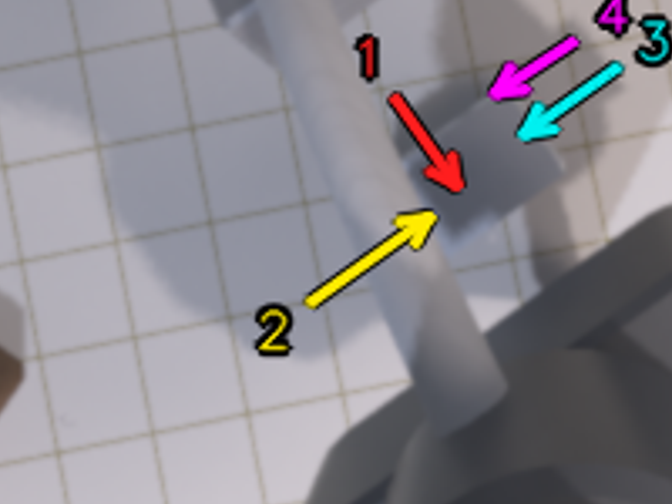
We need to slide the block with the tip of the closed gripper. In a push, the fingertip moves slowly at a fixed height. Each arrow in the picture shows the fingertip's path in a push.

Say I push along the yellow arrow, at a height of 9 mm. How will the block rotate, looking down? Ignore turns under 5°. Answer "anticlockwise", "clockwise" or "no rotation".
no rotation
